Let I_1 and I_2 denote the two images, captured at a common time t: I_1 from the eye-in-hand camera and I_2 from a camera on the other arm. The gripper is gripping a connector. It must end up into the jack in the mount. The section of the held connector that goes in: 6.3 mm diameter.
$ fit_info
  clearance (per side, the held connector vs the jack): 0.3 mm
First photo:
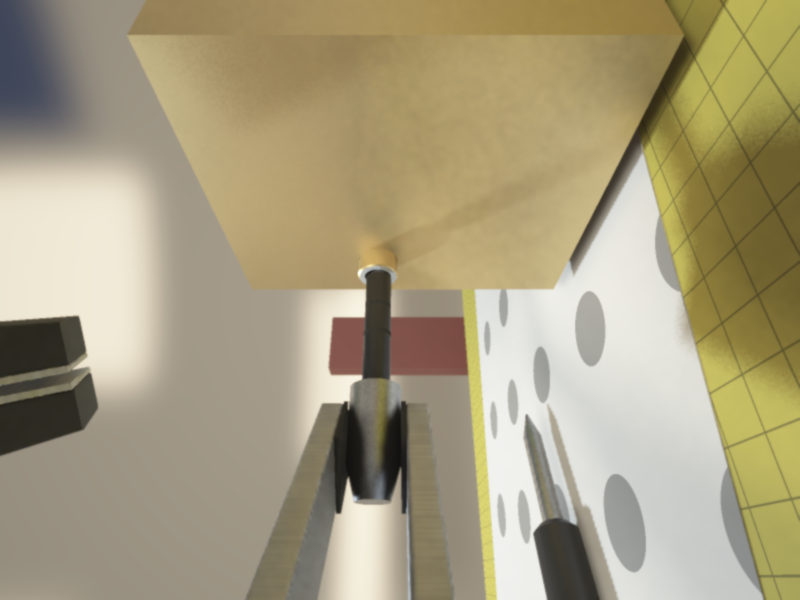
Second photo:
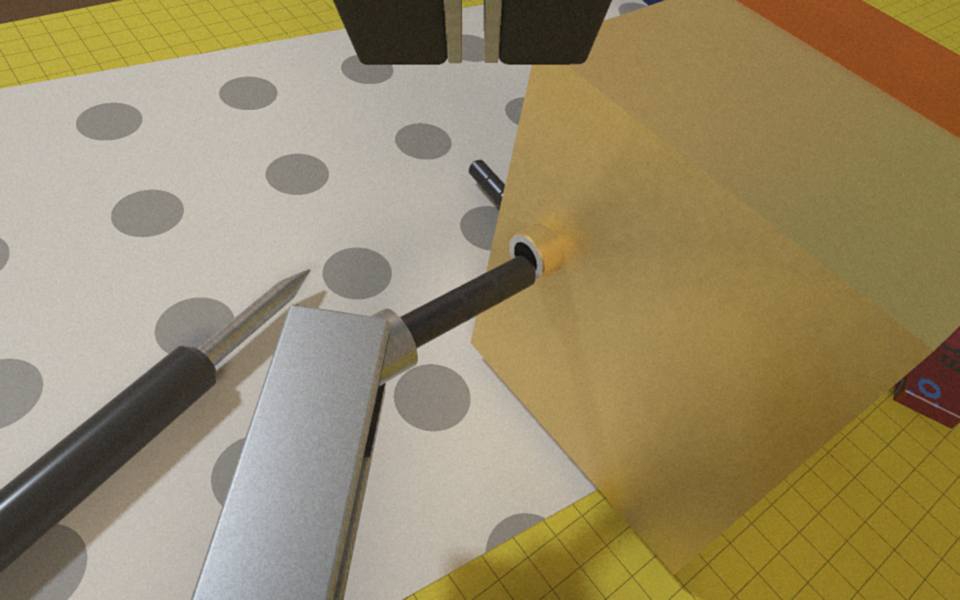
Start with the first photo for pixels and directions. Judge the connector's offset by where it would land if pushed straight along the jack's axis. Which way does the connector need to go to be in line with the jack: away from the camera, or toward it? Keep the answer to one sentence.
It needs to go away from the camera.
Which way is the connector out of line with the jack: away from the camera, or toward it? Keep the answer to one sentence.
It is out of line toward the camera.
